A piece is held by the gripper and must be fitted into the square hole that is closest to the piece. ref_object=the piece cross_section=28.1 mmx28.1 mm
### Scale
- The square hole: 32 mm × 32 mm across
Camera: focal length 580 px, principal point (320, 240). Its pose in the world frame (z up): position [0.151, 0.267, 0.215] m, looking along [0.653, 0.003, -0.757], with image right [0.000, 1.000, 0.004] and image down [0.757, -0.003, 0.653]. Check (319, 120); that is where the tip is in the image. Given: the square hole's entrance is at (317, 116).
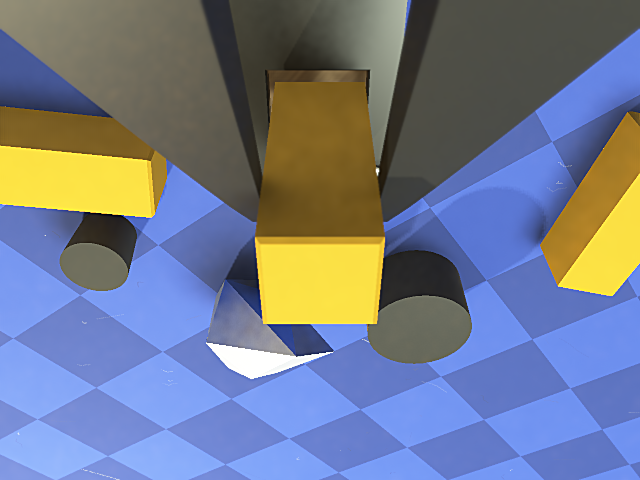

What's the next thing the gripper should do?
It's lined up and straight, so slide it straight in.

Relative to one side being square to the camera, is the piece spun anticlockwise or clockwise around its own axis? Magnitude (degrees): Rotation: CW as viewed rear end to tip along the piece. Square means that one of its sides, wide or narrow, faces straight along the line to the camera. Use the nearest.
0 degrees

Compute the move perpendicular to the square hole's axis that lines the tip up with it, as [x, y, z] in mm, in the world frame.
[-0.3, -0.7, 0.0]

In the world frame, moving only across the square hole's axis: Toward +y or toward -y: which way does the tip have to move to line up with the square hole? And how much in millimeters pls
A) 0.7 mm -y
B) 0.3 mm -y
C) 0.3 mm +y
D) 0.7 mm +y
A
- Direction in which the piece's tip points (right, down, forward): [0.00, -0.65, 0.76]
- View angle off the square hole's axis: 29 degrees
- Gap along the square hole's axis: 1.8 mm
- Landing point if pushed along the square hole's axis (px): (319, 117)
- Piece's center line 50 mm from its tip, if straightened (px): (320, 213)
